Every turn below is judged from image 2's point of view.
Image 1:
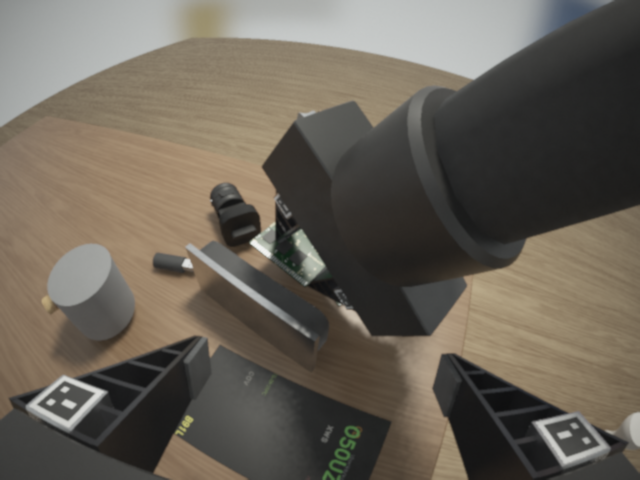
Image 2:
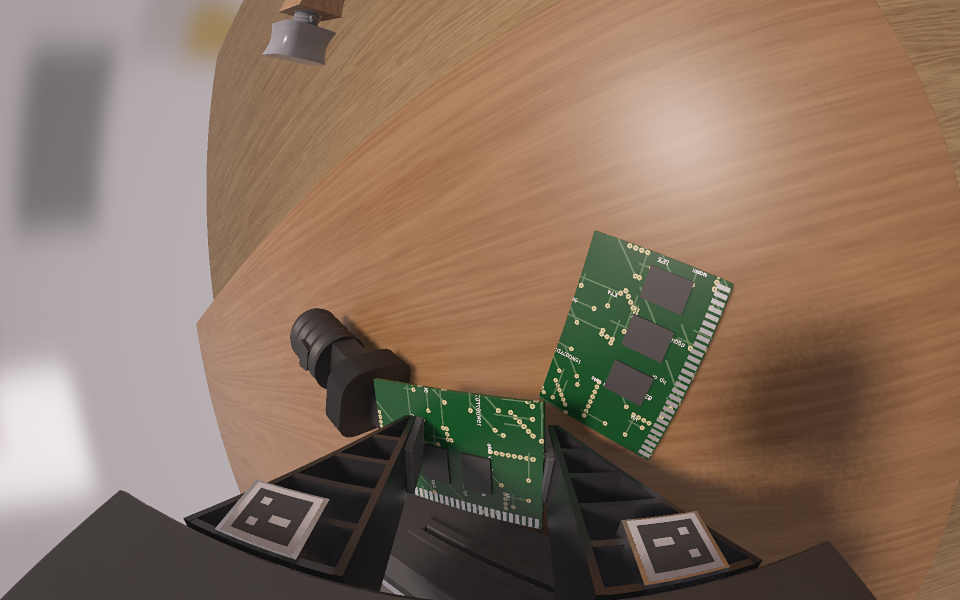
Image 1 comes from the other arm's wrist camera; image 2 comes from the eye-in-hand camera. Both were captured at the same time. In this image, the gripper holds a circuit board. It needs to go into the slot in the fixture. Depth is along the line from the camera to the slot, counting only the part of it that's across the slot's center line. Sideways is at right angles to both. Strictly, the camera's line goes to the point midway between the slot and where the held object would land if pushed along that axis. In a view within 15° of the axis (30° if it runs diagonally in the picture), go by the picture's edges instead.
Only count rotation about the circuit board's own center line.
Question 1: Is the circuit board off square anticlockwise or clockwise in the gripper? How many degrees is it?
Clockwise, 26 degrees
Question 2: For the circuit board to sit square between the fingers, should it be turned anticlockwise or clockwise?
Anticlockwise
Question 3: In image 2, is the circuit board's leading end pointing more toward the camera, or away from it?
Away
